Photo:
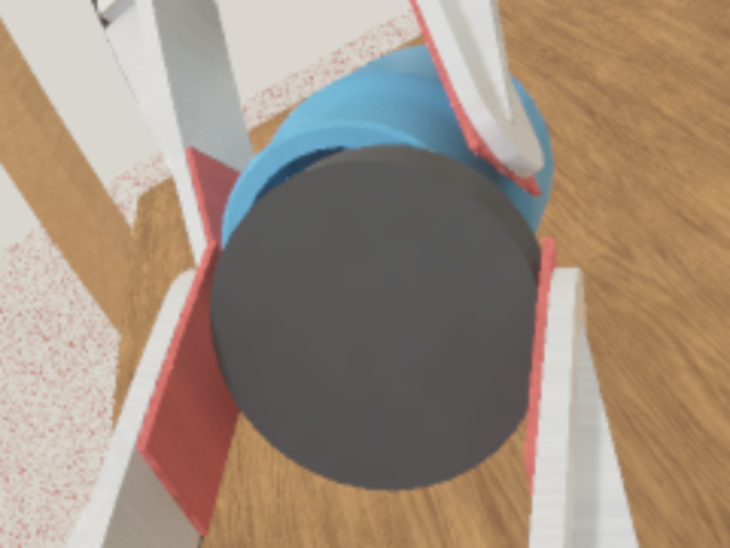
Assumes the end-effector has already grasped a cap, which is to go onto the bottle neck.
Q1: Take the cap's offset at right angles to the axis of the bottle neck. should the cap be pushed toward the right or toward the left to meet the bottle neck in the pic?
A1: toward the left

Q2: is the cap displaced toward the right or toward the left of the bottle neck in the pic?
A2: toward the right

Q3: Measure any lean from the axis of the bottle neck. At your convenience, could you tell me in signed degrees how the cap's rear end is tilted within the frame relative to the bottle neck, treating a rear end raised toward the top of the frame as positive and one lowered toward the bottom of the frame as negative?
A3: +4°

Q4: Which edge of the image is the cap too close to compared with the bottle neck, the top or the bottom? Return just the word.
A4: bottom

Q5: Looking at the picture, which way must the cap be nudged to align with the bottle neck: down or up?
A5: Up
